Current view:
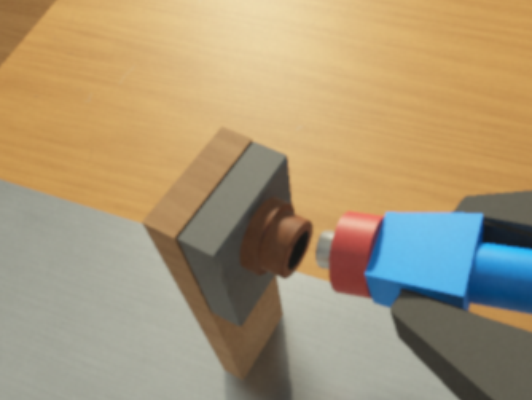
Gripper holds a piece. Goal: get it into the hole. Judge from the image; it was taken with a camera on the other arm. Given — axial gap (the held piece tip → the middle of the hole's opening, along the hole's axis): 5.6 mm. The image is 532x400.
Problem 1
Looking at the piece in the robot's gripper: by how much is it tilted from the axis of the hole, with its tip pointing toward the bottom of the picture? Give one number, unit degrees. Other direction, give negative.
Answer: 14

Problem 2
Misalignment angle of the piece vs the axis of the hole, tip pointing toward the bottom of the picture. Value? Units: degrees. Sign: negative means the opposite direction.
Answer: 14

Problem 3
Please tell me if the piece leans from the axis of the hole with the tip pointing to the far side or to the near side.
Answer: Far side

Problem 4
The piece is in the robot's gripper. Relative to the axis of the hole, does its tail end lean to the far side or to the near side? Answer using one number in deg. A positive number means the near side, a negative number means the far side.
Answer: 9

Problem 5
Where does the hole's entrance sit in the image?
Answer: (298, 250)

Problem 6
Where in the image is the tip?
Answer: (322, 248)

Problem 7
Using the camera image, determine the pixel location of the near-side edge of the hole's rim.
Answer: (292, 248)

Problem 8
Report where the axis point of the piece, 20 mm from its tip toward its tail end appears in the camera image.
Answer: (398, 260)

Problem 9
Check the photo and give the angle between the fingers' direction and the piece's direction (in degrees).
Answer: 15°

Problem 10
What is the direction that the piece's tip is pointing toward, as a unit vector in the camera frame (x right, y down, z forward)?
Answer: [-0.91, -0.15, 0.38]

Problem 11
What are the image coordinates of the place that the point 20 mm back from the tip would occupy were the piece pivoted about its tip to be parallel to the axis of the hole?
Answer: (394, 281)

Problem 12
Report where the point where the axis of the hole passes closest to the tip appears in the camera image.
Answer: (317, 259)
